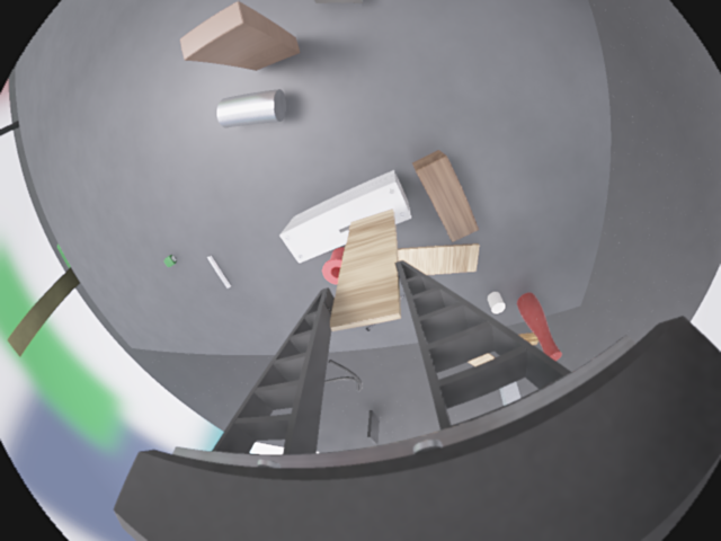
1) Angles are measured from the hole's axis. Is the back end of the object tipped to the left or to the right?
right

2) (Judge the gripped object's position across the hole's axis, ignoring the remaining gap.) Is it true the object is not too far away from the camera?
Yes

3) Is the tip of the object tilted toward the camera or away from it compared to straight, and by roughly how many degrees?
Toward the camera, 5°

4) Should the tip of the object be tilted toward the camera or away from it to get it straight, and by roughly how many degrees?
Away from the camera, 5°

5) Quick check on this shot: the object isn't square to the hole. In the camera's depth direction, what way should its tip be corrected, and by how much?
Away from the camera, 5°

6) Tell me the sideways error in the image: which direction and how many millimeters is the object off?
Right, 10 mm

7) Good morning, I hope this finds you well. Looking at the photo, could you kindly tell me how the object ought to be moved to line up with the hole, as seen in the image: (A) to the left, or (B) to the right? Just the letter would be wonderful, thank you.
A

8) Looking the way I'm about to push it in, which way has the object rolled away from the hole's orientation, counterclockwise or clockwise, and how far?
Clockwise, 4°.

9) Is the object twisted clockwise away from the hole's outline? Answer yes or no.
Yes

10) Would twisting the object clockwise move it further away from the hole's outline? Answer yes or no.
Yes
